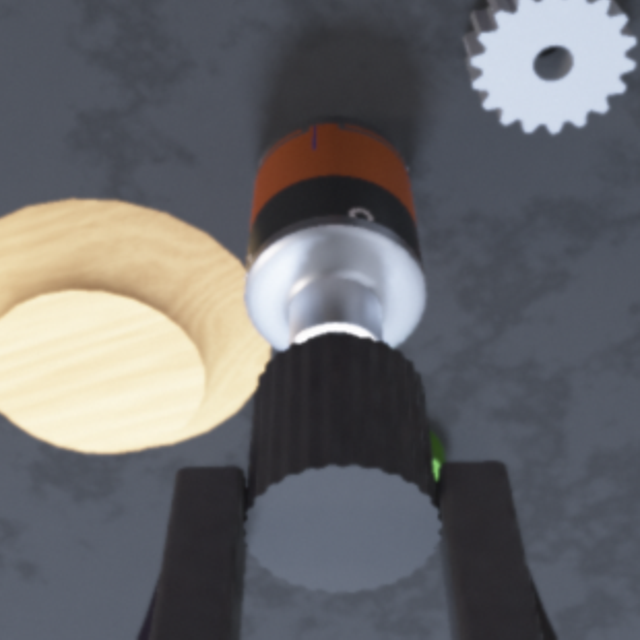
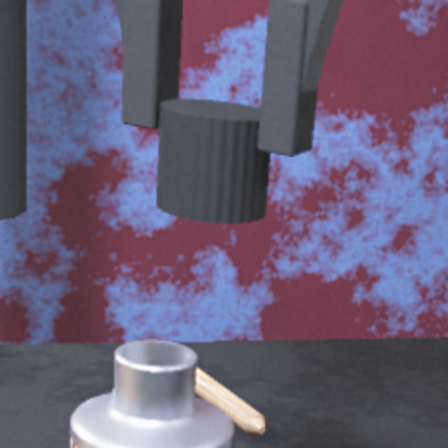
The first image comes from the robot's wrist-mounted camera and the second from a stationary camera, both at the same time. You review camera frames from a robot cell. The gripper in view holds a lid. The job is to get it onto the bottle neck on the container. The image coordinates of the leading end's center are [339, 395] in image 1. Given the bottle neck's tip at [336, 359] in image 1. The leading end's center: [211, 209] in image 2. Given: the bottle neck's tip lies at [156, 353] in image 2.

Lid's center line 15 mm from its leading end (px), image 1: [341, 481]
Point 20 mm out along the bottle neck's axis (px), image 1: [338, 446]
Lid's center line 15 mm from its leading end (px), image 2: [215, 143]
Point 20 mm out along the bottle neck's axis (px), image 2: [160, 268]
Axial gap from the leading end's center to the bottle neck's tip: 29.1 mm
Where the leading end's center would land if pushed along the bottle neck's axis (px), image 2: [203, 328]
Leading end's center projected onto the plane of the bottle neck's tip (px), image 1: [336, 268]
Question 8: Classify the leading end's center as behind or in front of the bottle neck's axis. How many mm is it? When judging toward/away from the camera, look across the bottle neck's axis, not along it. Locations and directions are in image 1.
22.1 mm in front
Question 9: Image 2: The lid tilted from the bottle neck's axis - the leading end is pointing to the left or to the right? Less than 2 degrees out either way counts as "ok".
ok
